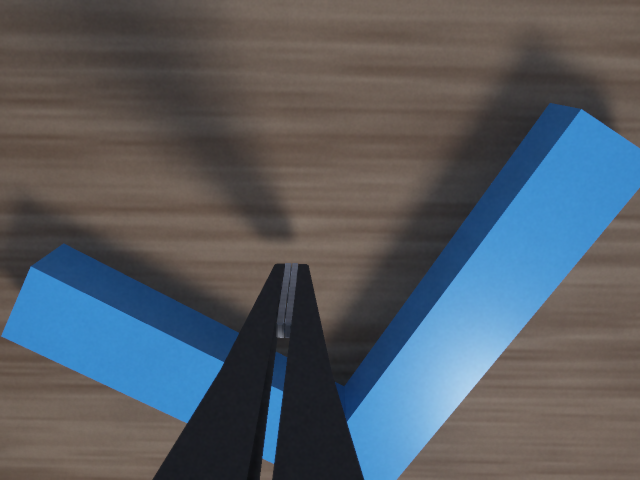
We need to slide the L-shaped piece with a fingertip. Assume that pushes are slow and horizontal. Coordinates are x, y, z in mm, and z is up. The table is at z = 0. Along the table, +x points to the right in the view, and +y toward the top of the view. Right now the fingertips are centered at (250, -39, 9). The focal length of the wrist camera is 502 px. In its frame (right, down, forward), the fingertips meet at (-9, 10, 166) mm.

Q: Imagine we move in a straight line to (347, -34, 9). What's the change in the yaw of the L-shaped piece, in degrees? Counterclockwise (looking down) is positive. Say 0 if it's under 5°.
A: -21
